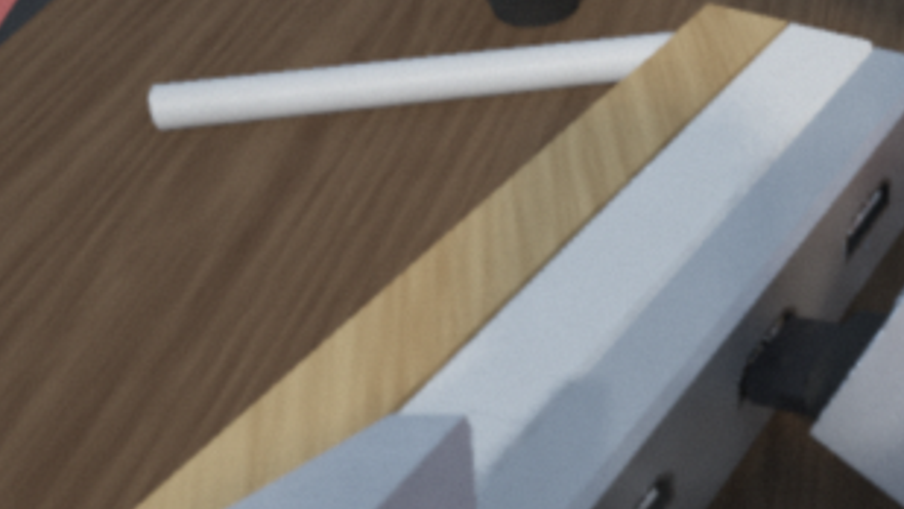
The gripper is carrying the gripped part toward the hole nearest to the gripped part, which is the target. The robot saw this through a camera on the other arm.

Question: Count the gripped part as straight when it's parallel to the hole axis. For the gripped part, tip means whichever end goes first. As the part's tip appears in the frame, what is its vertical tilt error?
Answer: Tip tilted down

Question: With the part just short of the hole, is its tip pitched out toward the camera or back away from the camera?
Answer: Back away from the camera
